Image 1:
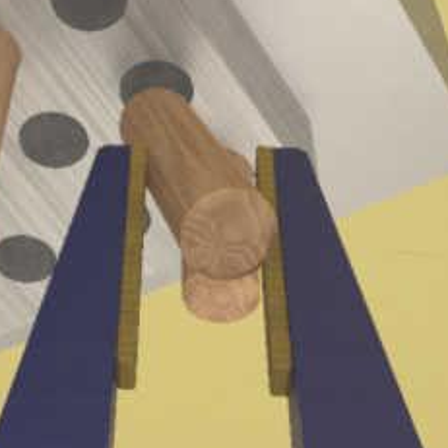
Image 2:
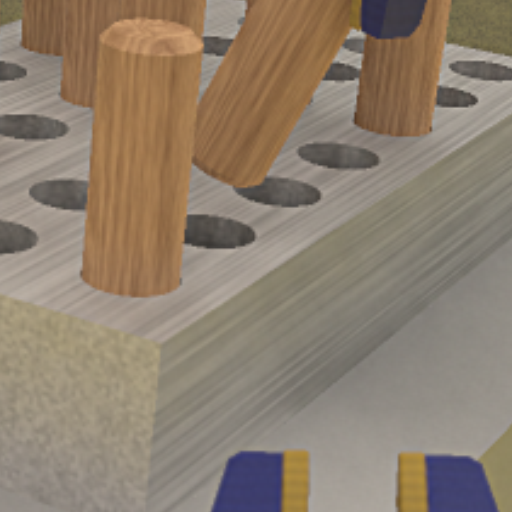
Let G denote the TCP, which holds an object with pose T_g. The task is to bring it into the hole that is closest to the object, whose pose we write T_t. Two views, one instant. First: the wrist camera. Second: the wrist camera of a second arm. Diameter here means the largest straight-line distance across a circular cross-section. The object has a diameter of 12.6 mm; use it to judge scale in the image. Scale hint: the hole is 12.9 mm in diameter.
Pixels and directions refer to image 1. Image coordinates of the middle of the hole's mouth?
(156, 91)

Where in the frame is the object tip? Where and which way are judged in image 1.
(154, 122)

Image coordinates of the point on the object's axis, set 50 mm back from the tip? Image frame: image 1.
(230, 236)

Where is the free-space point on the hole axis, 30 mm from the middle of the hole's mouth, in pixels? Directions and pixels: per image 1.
(151, 203)

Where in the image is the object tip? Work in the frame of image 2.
(216, 167)

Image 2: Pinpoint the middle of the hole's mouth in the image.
(208, 231)

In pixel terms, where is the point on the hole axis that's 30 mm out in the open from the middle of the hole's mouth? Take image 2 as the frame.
(232, 12)

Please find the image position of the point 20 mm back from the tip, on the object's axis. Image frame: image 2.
(290, 37)

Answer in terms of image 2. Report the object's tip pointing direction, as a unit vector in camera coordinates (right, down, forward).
[-0.45, 0.78, 0.42]

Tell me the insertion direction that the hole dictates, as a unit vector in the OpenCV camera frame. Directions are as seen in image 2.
[-0.07, 0.89, 0.44]

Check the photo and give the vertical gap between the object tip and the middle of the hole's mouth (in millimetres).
9.1 mm

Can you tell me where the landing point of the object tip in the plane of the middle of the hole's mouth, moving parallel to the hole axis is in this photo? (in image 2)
(209, 231)

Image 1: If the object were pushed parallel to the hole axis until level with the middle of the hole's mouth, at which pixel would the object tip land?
(156, 90)

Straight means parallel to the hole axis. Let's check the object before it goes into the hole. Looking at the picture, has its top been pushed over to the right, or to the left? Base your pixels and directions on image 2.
Right

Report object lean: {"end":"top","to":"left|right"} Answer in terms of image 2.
{"end":"top","to":"right"}

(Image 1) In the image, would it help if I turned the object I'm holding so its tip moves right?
Yes

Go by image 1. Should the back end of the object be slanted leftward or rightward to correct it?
It should be slanted leftward.
